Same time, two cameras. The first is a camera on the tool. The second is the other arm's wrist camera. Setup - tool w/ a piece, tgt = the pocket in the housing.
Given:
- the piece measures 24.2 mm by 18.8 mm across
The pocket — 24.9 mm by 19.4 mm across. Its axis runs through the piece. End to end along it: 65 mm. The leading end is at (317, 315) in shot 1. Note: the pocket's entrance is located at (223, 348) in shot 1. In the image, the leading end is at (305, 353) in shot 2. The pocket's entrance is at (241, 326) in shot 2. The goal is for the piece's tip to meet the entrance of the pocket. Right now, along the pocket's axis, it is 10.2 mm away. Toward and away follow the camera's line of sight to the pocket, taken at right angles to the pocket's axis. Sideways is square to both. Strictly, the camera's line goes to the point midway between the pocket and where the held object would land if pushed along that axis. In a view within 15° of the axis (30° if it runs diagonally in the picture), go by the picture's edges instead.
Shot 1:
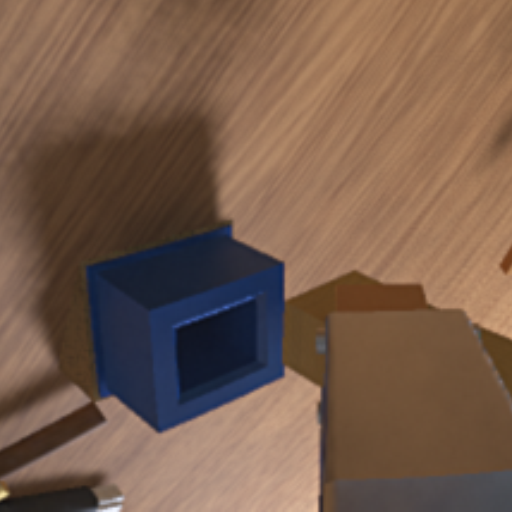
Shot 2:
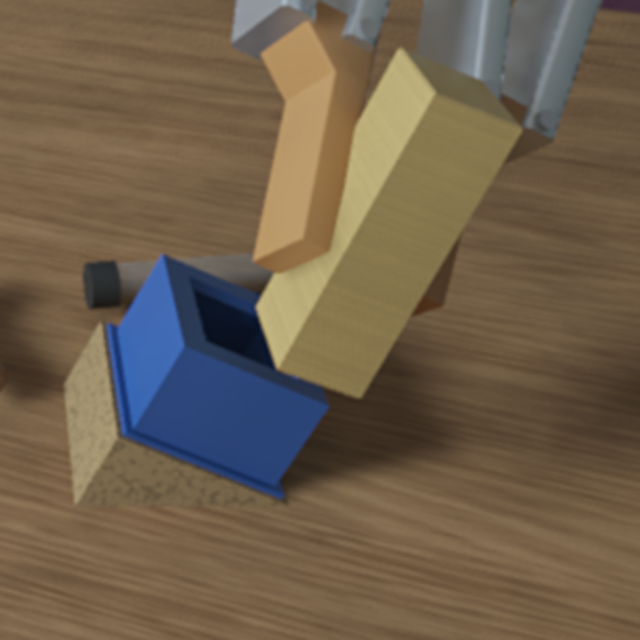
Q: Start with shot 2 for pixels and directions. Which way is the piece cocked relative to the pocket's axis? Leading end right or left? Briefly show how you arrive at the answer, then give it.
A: Leading end at (305, 353)
50 mm back along its center line: (422, 151)
If it were straight, that would be at (434, 156)
The difference has a component of 13.8 px left
At about 5.26 px/mm, that's 13.8 / 5.26 = 2.6 mm
Its back end leans asin(2.6 / 50) = 3° that way, so its leading end points right
So: right

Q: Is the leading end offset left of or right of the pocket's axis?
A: right

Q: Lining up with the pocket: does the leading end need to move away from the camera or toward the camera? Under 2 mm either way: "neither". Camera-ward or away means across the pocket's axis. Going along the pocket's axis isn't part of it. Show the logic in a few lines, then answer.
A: Shot 2: leading end at (305, 353), pocket at (241, 326)
Shot 1: leading end at (317, 315), pocket at (223, 348)
Let g be the gap along the axis, d the offset away from shot 2's camera, and s the offset to the right in shot 2
s ≈ 14.4 mm
In shot 2 it looks 2.5 mm out along the axis: 0.92 g + 0.39 d - 0.01 s = 2.5
In shot 1 it looks 15.2 mm out along the axis: 0.75 g - 0.63 d - 0.23 s = 15.2
Solving: g = 10.2 mm, d = -17.3 mm
So: away
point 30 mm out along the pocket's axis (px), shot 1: (311, 400)
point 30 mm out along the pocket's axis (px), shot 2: (309, 218)
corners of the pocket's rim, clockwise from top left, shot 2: (196, 282), (269, 313), (289, 372), (211, 339)
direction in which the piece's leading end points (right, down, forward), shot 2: [-0.37, 0.85, 0.38]
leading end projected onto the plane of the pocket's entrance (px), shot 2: (281, 390)
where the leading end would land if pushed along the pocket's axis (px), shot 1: (289, 301)
